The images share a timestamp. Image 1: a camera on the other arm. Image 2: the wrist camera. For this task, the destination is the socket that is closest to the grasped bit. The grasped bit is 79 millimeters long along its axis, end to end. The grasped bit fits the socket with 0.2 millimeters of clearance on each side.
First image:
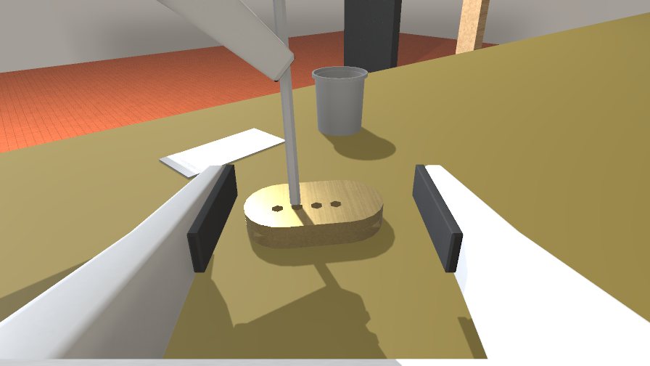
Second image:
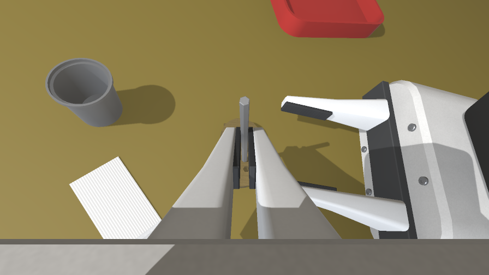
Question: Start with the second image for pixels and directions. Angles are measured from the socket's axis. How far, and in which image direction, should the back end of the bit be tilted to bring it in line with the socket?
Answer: 13.8° to the right
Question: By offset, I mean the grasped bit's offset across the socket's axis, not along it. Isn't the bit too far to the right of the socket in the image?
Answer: No
